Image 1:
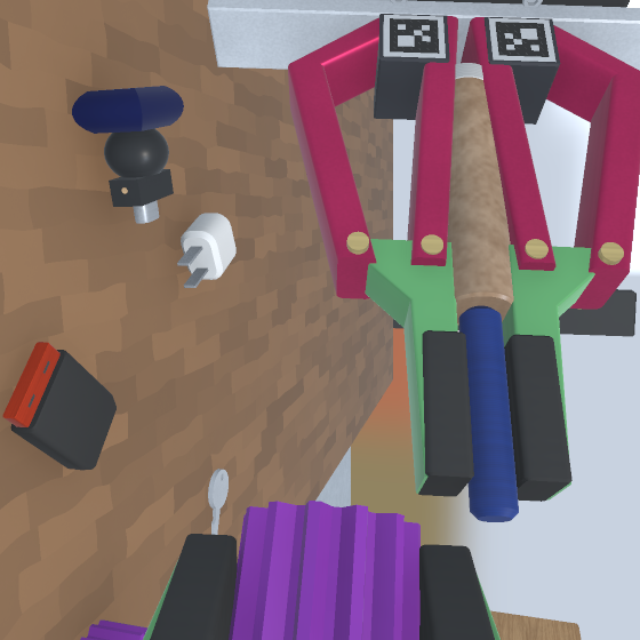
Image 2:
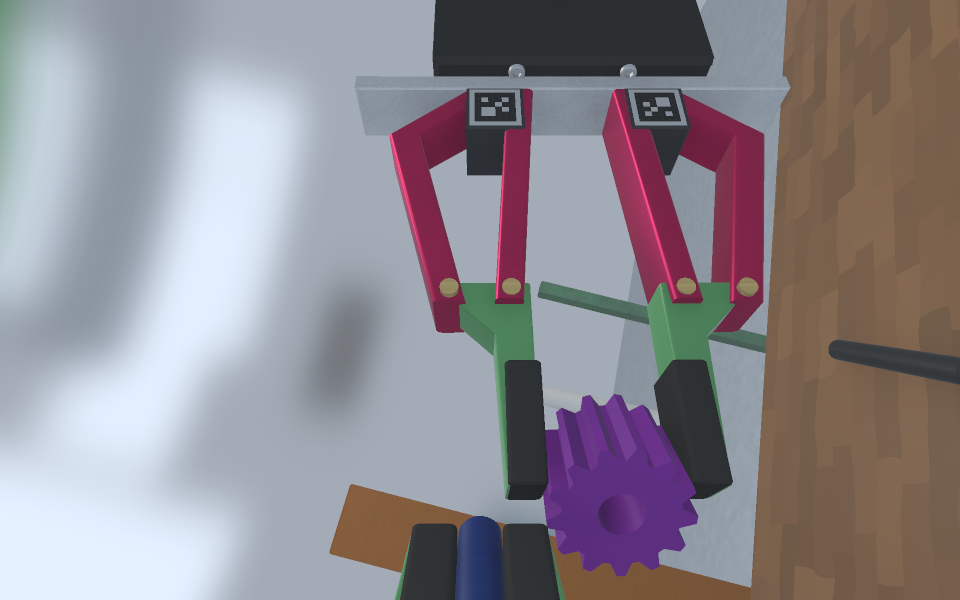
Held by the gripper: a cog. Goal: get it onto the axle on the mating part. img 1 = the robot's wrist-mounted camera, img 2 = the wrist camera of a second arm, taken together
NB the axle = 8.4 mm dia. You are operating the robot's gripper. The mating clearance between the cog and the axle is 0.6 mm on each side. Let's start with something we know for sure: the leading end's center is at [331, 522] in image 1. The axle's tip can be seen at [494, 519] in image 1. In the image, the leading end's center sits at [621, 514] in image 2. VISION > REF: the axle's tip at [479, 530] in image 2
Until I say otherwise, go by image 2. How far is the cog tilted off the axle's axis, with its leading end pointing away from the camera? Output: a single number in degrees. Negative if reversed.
1
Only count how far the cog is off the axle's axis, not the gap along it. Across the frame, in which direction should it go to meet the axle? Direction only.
left
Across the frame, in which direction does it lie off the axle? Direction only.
right
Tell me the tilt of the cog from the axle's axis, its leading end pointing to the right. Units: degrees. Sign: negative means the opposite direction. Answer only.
-2
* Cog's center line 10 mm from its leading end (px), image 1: [327, 585]
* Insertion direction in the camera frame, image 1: [0.05, -0.87, 0.48]
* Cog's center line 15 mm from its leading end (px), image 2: [608, 471]
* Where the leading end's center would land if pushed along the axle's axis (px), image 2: [624, 522]
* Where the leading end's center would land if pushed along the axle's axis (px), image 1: [332, 508]
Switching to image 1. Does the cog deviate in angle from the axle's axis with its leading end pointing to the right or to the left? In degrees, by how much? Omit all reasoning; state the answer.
2° right
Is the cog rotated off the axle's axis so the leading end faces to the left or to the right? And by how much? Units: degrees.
2° right
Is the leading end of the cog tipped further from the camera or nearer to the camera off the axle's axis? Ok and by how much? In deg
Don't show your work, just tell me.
1° further
